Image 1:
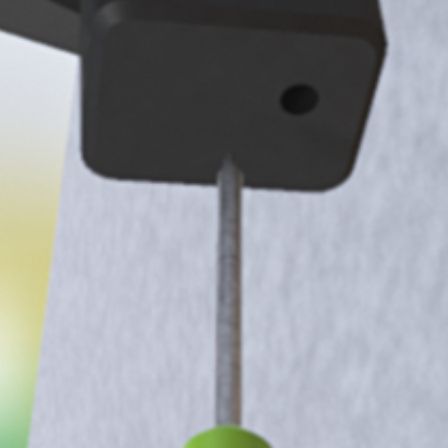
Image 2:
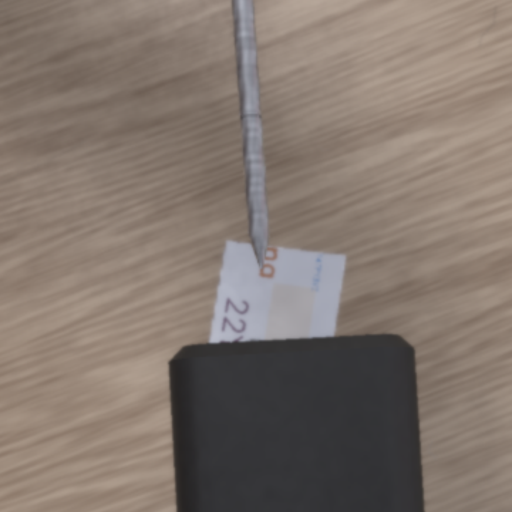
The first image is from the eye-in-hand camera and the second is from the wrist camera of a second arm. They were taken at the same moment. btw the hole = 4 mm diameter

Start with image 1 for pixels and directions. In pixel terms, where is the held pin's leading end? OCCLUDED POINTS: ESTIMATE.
(230, 152)
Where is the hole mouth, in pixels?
(299, 99)
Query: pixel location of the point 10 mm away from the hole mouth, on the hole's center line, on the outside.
(308, 167)
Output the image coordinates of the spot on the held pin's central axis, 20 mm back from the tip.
(229, 300)
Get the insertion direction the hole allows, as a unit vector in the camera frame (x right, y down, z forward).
[-0.05, -0.83, 0.56]
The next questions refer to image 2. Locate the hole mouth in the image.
(266, 358)
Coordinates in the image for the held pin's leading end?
(261, 269)
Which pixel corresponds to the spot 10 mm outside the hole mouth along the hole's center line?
(261, 270)
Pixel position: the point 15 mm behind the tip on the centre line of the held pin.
(251, 124)
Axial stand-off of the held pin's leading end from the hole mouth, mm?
8.8 mm
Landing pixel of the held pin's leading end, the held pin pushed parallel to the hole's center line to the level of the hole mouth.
(266, 352)
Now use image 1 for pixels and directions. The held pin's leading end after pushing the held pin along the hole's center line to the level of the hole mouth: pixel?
(225, 93)
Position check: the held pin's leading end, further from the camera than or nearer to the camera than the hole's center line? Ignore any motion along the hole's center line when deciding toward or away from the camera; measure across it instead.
nearer
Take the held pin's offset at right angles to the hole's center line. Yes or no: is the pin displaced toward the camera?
Yes
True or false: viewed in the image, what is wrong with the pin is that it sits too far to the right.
False
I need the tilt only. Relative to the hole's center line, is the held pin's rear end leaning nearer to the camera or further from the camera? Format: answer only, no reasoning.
nearer
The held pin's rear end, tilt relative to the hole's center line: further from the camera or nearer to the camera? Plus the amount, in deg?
nearer, 2 degrees
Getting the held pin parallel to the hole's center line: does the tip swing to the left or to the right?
left
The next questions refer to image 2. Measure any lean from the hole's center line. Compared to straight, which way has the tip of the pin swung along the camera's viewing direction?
Away from the camera
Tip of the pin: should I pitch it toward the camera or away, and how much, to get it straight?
Toward, 4°
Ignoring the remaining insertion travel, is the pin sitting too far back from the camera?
No.
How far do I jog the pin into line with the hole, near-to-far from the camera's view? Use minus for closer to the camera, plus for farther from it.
+7.7 mm
